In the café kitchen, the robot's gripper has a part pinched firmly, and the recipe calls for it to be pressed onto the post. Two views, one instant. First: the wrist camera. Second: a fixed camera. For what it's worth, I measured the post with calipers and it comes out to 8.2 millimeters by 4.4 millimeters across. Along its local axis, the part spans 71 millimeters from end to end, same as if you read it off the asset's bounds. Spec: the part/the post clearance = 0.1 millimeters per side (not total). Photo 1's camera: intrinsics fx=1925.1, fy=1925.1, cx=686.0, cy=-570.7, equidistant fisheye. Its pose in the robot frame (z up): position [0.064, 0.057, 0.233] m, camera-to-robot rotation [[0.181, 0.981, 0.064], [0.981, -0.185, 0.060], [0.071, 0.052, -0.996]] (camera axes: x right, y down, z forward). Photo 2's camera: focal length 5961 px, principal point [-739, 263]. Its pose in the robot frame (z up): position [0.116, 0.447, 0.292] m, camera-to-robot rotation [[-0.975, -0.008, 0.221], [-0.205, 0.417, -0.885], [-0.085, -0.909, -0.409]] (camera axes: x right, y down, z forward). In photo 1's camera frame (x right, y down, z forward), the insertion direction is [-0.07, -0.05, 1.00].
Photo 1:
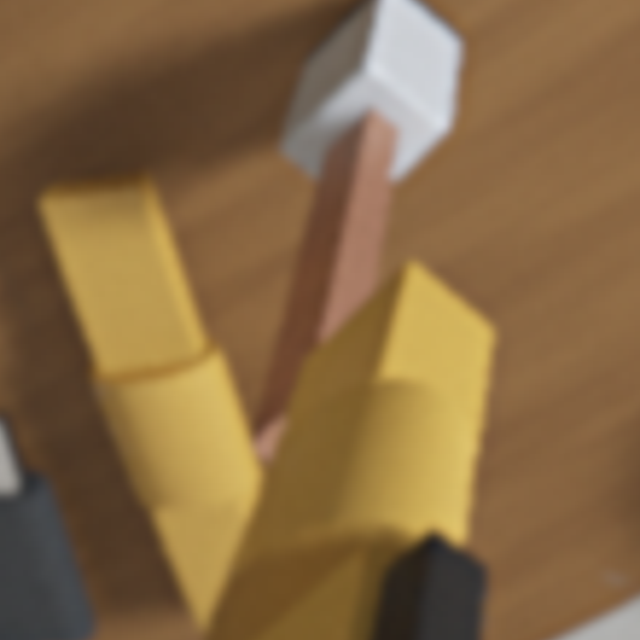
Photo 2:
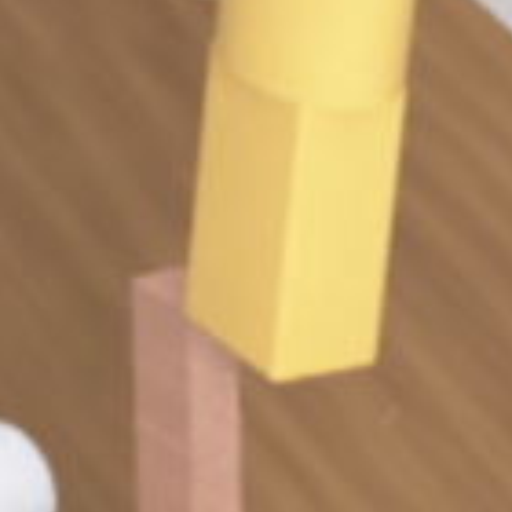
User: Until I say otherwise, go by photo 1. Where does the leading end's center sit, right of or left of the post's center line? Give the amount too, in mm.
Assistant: 6.7 mm right

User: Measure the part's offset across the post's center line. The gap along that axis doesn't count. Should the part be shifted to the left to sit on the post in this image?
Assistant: Yes
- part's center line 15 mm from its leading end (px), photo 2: [297, 160]
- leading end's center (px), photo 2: [278, 339]
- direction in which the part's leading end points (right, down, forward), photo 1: [-0.04, 0.05, 1.00]
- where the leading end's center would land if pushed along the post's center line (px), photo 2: [278, 349]

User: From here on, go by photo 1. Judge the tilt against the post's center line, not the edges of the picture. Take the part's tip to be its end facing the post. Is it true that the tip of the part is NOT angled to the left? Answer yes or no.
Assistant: yes
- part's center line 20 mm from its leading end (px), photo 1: [371, 454]
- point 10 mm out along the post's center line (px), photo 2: [181, 174]

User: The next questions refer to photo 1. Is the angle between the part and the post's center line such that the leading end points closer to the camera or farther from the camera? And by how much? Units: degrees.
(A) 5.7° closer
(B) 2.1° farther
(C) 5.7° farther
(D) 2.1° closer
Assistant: C

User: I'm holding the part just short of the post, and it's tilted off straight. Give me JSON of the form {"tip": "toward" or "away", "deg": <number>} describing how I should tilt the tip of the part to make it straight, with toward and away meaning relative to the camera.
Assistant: {"tip": "toward", "deg": 5.7}
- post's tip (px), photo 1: [299, 434]
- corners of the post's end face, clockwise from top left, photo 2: [131, 279], [179, 266], [236, 302], [187, 316]
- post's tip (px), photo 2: [183, 290]
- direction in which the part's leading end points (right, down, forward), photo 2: [-0.02, 0.91, 0.42]
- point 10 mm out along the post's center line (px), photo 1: [286, 499]
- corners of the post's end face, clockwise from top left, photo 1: [248, 446], [310, 390], [351, 421], [289, 477]
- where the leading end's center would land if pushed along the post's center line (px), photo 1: [399, 340]

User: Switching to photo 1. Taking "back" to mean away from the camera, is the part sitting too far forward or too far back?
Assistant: too far forward

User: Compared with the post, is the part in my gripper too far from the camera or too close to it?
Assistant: It's too close to the camera.
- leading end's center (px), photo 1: [398, 345]

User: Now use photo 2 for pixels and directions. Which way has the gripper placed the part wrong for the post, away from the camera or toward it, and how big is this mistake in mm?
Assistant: Toward the camera, 11.0 mm.

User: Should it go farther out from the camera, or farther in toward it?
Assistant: Farther out from the camera, 11.0 mm.
